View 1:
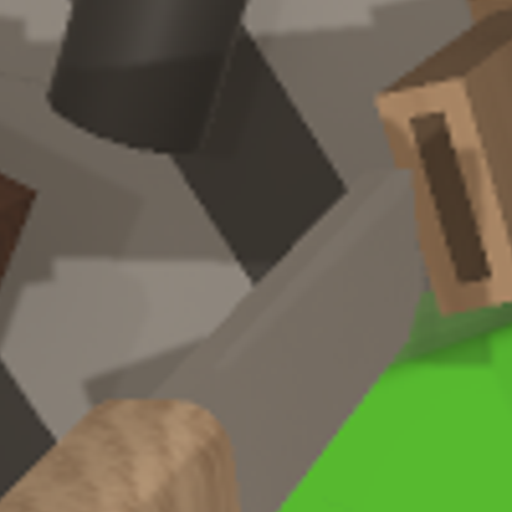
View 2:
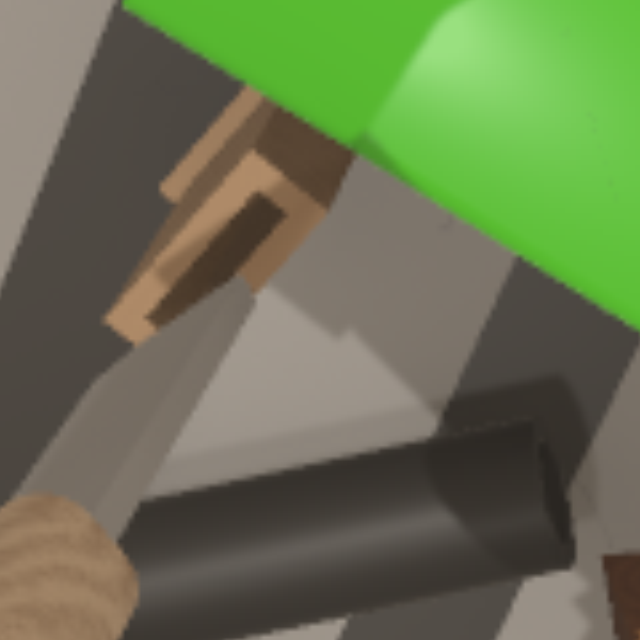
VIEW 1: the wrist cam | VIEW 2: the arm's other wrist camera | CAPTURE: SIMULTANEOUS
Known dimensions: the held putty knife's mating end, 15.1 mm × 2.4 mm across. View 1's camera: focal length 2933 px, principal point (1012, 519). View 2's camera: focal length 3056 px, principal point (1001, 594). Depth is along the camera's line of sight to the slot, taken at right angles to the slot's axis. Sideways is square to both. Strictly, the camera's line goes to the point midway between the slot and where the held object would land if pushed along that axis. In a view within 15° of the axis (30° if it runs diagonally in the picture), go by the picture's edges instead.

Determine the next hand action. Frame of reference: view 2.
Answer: Tilt the held putty knife's back end 3° farther from the camera, pivoting on its tip. Turn it 13° counterclockwise, as seen from its back end. Then slide it straight in.
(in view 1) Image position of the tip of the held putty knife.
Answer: (410, 229)
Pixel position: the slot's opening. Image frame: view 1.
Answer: (451, 198)
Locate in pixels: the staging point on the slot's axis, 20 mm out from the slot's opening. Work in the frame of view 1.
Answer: (386, 256)
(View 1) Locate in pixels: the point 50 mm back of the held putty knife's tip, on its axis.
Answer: (240, 430)
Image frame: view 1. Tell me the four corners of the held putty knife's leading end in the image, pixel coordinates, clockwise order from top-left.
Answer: (398, 168), (411, 168), (421, 289), (408, 289)
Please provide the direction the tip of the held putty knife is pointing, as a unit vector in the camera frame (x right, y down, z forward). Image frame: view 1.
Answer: [0.06, -0.38, 0.92]
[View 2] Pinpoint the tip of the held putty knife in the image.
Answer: (192, 315)
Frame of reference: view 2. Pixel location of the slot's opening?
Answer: (215, 266)
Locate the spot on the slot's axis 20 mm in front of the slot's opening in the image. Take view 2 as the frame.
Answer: (173, 343)
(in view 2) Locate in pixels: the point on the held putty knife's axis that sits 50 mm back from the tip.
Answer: (62, 516)
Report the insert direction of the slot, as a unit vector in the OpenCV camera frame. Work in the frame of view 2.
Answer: [-0.06, -0.41, 0.91]
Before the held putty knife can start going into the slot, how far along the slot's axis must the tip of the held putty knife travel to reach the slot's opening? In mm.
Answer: 11.8 mm
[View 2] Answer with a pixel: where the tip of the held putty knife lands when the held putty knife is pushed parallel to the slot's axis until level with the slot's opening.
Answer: (216, 271)
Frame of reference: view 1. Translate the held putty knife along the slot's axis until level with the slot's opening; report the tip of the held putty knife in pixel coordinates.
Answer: (447, 196)
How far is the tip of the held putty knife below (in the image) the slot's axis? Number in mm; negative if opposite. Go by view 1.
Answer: -0.2
